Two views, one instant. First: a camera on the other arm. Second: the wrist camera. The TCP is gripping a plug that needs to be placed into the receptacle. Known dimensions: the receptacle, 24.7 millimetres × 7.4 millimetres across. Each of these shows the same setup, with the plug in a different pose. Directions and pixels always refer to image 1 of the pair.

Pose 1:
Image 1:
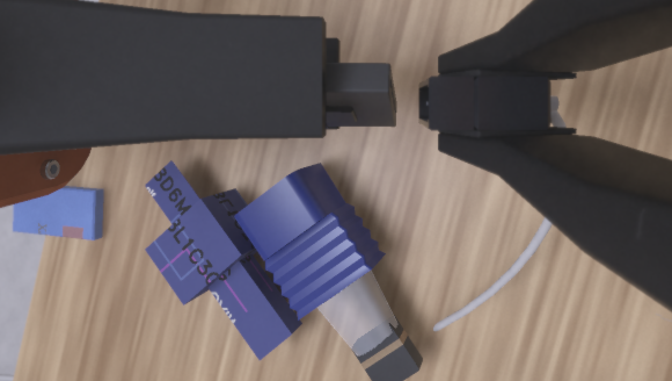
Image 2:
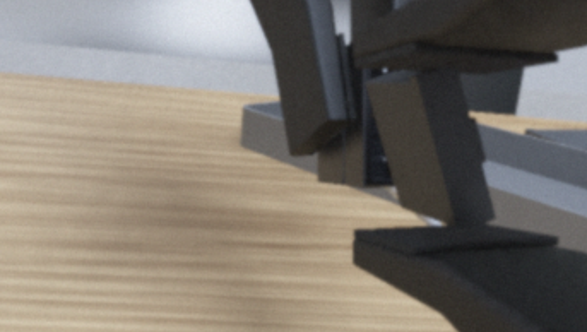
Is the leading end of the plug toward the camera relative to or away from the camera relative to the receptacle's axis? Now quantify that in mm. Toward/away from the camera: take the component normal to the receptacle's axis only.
5.0 mm away

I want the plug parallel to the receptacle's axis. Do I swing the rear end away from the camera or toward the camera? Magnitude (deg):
5.1 degrees toward

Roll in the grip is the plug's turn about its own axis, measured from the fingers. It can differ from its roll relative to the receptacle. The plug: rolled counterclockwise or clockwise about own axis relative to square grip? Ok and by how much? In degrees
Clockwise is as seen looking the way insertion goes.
20.1 degrees counterclockwise

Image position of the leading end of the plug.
[393, 97]

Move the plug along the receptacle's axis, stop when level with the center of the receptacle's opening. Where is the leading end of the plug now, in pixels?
[421, 97]

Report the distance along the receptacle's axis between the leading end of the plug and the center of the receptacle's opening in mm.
6.3 mm

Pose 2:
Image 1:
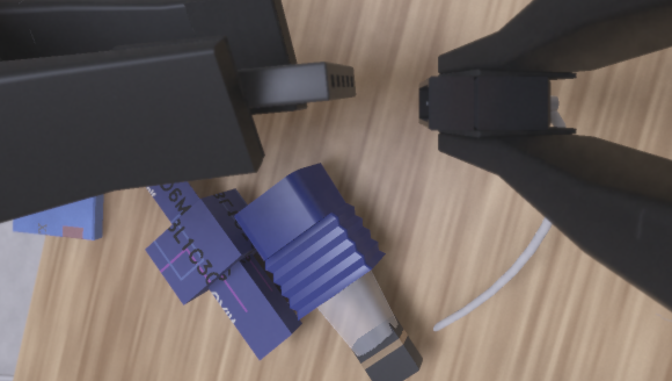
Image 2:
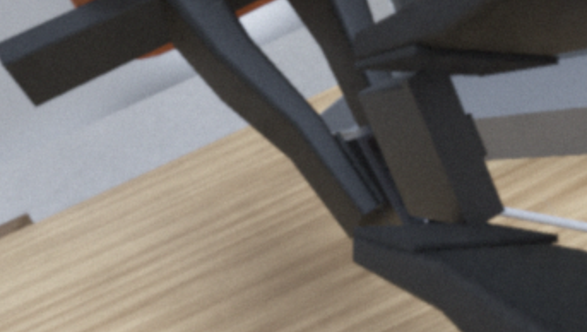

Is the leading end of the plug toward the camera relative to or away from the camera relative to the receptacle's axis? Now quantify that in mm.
9.6 mm toward

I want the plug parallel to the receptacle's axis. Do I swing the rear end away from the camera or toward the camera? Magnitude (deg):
7.5 degrees toward

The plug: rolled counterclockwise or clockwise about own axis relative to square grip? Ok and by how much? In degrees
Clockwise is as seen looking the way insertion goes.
26.3 degrees counterclockwise

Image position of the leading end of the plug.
[343, 81]

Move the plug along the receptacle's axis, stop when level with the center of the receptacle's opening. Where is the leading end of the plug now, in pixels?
[427, 81]

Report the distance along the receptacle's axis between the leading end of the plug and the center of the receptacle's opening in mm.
16.4 mm

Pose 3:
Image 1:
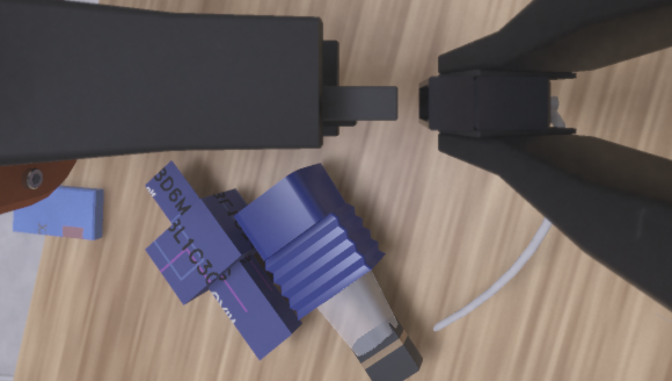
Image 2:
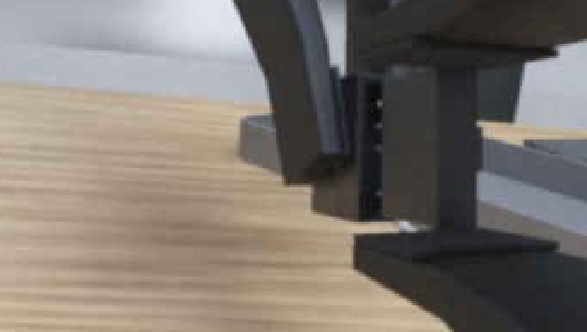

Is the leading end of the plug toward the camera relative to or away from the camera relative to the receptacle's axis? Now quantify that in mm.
0.0 mm

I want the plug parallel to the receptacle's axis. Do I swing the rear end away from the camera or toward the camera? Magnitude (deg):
0.0 degrees

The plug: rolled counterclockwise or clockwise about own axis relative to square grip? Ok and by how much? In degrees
0.0 degrees

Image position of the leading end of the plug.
[396, 103]

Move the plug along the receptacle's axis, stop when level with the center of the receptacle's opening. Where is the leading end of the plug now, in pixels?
[423, 103]

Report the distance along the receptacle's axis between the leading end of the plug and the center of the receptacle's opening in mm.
5.9 mm

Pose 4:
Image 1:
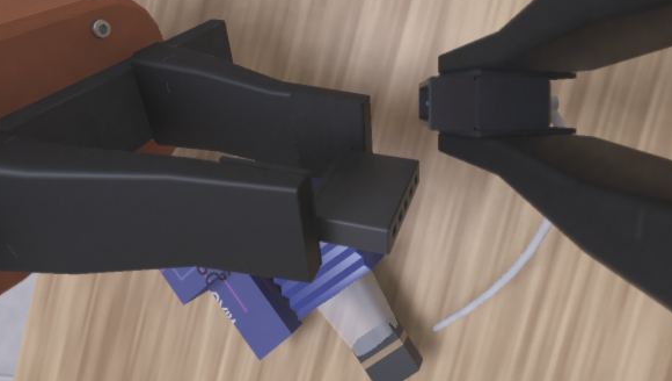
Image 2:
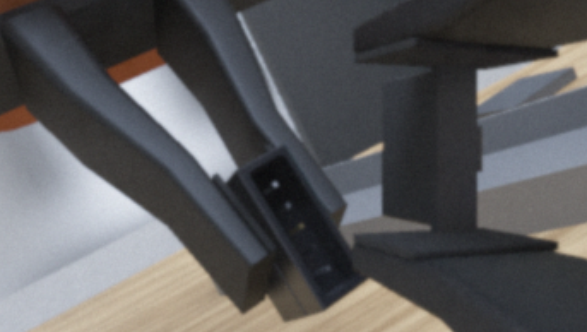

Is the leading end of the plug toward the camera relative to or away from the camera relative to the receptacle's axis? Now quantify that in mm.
0.1 mm toward

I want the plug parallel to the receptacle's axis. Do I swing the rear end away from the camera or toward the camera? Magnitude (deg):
15.9 degrees toward

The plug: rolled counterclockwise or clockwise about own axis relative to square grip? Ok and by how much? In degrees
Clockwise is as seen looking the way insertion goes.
0.0 degrees

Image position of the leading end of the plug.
[406, 203]

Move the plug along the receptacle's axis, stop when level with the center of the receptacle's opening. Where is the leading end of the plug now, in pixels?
[424, 203]

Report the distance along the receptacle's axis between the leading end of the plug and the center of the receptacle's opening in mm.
3.8 mm

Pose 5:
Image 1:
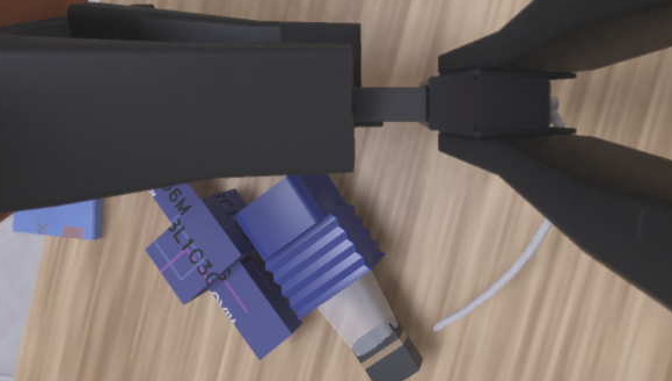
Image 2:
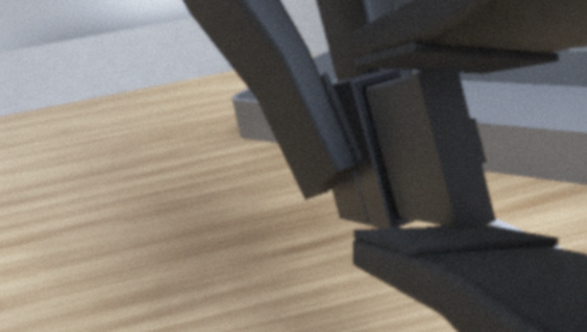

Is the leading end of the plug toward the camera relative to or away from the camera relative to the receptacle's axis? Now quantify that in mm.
0.1 mm away

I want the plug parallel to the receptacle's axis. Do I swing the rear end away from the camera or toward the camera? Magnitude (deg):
0.1 degrees away

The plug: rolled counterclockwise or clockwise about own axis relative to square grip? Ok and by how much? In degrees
16.9 degrees counterclockwise

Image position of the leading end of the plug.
[422, 104]

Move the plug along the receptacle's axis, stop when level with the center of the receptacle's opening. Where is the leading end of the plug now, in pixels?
[423, 104]

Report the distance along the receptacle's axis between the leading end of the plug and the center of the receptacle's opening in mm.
0.2 mm
